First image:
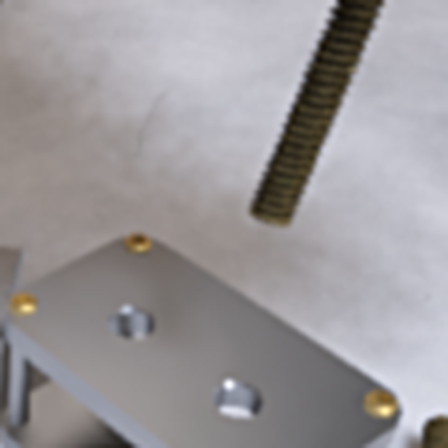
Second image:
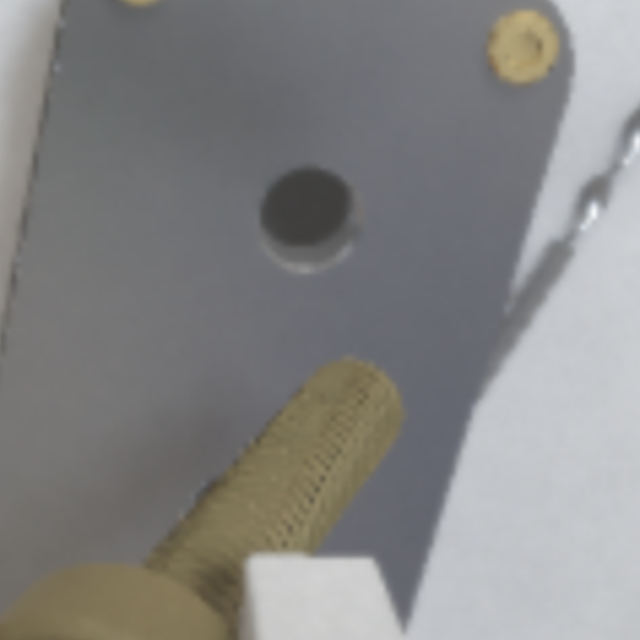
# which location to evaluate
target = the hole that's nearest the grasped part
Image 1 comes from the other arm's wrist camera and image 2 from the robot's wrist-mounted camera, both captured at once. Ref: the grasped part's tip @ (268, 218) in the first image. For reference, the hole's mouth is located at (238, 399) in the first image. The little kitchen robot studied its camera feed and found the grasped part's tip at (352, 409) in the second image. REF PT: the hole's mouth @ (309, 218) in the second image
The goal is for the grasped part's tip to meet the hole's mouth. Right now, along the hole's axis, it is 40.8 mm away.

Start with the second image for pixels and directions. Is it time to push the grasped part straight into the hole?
No. Swing the grasped part's tail end 19° right and 9° away from the camera, pivoting on its tip. Move the grasped part 1.1 mm right and 2.3 mm towards the camera. Then slide it straight in.
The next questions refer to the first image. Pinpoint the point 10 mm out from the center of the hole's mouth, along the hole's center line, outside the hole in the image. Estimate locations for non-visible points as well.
(247, 361)
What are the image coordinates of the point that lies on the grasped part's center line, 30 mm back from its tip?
(345, 34)
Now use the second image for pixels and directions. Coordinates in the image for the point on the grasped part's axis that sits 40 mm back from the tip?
(176, 627)
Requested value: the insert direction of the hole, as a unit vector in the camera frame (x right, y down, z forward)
[0.00, -0.48, 0.88]
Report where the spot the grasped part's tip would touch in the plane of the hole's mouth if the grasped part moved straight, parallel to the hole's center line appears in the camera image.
(304, 246)
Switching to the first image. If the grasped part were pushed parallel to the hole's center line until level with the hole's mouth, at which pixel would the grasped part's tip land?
(228, 393)
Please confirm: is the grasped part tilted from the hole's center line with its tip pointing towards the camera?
Yes
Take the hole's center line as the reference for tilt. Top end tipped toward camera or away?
away
